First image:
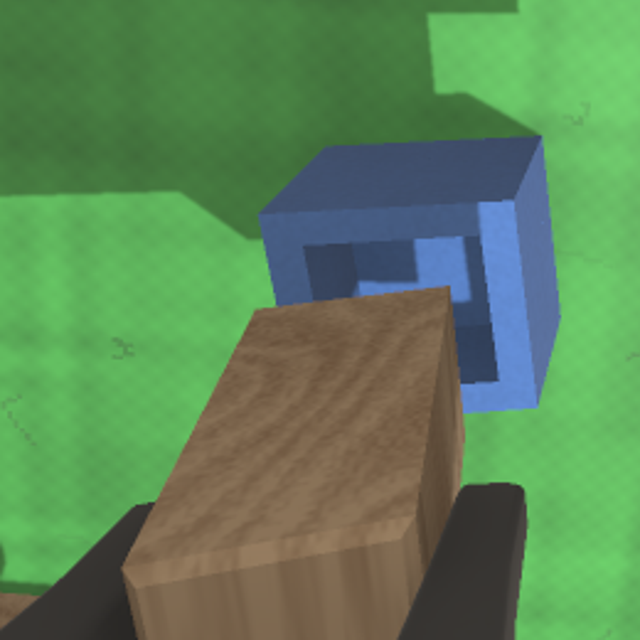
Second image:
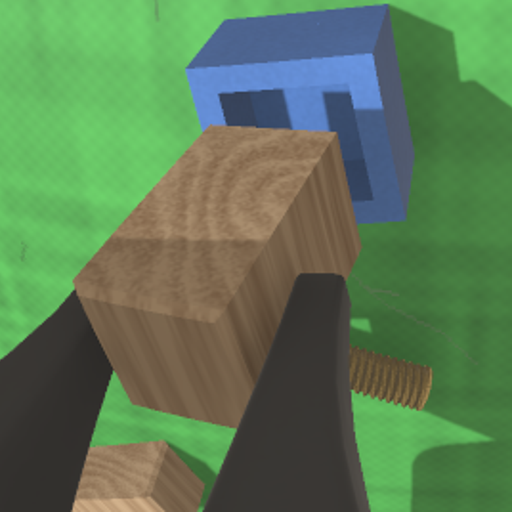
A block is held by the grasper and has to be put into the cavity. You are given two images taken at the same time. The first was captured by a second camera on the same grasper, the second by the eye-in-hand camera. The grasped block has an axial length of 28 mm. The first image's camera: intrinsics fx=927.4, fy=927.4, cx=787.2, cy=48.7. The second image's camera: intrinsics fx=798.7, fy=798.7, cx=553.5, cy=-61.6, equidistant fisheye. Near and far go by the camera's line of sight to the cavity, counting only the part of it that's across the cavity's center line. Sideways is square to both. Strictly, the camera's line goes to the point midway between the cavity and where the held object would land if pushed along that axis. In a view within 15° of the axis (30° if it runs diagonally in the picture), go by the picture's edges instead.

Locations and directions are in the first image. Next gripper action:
Tilt the block's back end 8 degrees left and 6 degrees to the far side, pivoting on its tip. Shift the block 0.6 mm right and 0.5 mm to the near side. Then push it straight in.

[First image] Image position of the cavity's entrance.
(404, 315)

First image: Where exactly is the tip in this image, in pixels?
(367, 369)

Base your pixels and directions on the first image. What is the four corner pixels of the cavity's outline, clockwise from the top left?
(302, 245), (480, 235), (499, 381), (330, 393)

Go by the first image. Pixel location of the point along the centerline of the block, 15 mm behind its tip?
(333, 492)

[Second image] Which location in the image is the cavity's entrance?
(296, 148)

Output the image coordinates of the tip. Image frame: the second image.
(288, 183)

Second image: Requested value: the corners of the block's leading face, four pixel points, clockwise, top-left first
(221, 127), (333, 134), (356, 237), (248, 227)

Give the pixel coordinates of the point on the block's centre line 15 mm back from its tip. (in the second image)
(231, 270)

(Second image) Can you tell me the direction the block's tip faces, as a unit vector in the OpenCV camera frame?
[0.09, -0.30, 0.95]

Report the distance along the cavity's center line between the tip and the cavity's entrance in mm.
7.9 mm

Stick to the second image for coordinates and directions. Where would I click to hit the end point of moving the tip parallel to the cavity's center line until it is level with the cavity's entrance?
(302, 147)

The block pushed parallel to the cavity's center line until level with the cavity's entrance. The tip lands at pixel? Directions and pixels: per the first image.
(396, 317)
